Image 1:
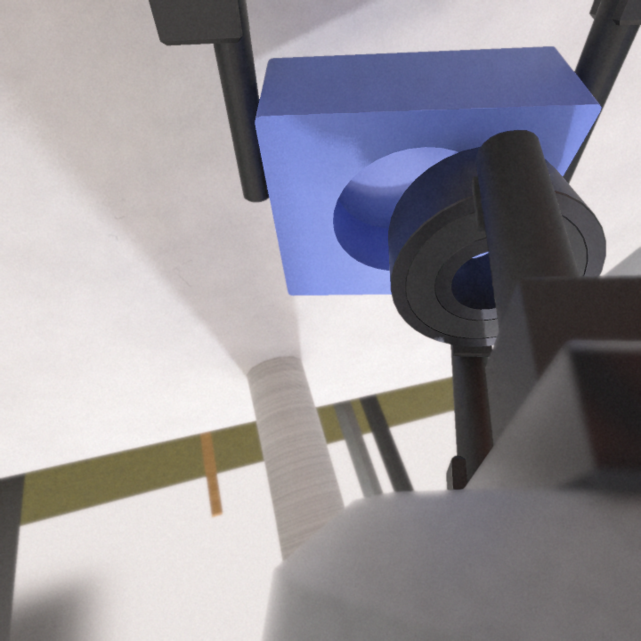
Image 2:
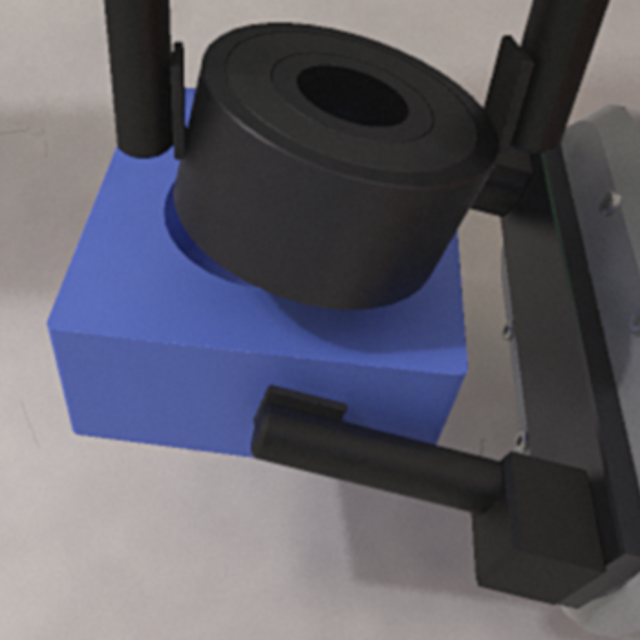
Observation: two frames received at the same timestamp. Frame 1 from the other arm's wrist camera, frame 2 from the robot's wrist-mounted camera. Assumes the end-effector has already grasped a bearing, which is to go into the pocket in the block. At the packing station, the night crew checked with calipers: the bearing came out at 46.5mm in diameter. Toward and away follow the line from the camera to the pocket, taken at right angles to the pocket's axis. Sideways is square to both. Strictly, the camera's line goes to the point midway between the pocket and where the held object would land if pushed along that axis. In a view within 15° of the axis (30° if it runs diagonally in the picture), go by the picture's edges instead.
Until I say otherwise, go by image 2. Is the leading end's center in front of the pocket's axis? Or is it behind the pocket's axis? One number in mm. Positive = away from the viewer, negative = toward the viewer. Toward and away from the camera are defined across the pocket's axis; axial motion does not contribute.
-15.4

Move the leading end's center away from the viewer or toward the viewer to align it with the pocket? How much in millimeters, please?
15.4 mm away

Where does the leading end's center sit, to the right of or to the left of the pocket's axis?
right

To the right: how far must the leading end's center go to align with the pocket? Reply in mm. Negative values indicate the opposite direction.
-4.1

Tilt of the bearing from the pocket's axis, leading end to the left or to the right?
left

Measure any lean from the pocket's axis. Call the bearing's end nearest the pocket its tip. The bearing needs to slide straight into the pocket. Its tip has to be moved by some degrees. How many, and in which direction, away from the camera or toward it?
4 degrees, away from the camera.

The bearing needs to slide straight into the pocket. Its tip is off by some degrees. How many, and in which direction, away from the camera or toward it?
4 degrees, toward the camera.
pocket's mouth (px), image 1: [410, 220]
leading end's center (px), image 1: [472, 232]
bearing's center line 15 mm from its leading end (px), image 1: [484, 264]
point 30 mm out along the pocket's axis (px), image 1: [423, 299]
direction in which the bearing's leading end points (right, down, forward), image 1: [0.10, -0.70, 0.71]
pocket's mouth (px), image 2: [284, 208]
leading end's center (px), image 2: [306, 216]
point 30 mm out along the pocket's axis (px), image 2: [298, 58]
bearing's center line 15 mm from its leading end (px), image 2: [336, 137]
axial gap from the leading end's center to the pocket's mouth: 10.4 mm
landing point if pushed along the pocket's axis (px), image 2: [300, 262]
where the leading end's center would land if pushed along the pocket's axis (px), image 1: [465, 207]
